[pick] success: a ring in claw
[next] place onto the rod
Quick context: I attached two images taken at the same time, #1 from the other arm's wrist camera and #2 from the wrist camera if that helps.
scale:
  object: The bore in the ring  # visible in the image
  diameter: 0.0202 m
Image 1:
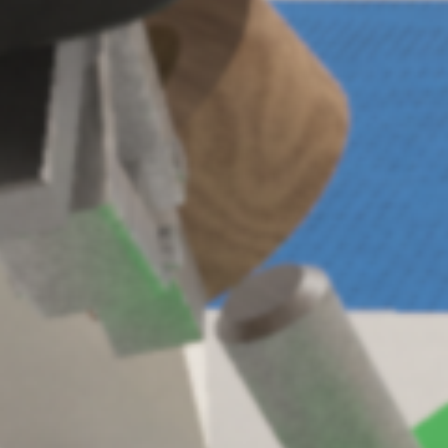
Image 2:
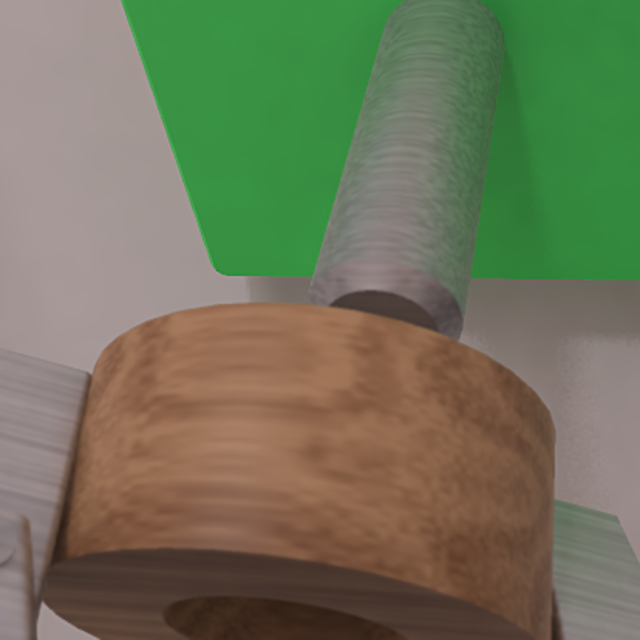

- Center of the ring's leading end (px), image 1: [213, 200]
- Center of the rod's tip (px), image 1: [262, 291]
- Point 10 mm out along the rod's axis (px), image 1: [223, 223]
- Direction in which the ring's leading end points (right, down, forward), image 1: [0.54, 0.56, 0.63]
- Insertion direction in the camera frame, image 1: [0.39, 0.72, 0.58]
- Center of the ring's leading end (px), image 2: [319, 420]
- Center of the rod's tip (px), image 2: [380, 331]
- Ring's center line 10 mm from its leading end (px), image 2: [304, 529]
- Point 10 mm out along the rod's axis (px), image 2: [362, 414]
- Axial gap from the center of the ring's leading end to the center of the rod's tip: 12 mm
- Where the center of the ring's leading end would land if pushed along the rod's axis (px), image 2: [344, 322]
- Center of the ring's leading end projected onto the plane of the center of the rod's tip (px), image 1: [259, 279]
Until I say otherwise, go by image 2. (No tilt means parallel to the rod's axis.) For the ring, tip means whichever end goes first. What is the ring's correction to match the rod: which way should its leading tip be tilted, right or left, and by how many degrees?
Right, 5 degrees
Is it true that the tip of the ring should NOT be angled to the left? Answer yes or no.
yes
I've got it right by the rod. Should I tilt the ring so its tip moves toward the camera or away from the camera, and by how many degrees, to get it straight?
Tip away from the camera, 12°
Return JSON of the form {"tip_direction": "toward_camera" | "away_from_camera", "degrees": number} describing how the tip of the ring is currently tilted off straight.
{"tip_direction": "toward_camera", "degrees": 12}
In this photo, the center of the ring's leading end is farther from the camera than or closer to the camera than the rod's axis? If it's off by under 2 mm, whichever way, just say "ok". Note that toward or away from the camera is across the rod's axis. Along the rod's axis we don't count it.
ok
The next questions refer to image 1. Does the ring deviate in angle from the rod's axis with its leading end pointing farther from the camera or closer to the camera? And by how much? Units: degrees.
4° farther
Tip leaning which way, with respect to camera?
Away from the camera.
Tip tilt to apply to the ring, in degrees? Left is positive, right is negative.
+12°
